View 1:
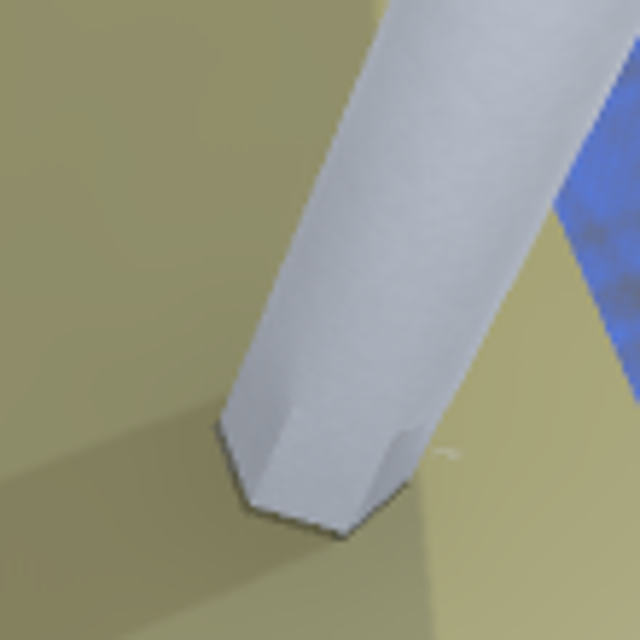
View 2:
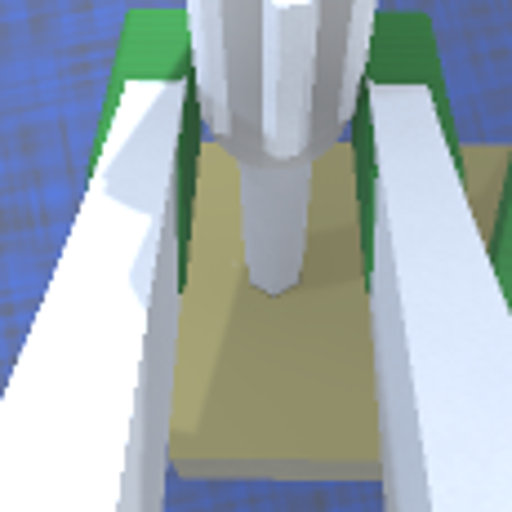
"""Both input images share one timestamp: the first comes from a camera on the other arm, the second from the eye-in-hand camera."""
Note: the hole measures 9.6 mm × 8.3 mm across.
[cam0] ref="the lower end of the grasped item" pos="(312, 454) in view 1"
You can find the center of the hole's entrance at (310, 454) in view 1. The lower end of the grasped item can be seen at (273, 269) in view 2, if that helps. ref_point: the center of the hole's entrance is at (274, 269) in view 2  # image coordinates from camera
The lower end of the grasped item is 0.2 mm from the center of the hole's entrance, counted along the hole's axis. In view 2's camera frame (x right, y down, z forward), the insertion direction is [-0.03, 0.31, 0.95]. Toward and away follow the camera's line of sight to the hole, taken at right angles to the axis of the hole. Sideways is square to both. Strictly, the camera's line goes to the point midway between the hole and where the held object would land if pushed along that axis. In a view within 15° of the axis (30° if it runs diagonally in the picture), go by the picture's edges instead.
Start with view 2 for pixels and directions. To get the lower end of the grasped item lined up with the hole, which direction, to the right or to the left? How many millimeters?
0.0 mm
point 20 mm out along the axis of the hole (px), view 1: (415, 226)
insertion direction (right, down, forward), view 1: [-0.05, 0.53, 0.85]
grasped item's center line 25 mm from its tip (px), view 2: (274, 228)
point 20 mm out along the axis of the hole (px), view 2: (274, 237)
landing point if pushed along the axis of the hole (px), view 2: (273, 269)
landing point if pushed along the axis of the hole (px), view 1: (311, 455)
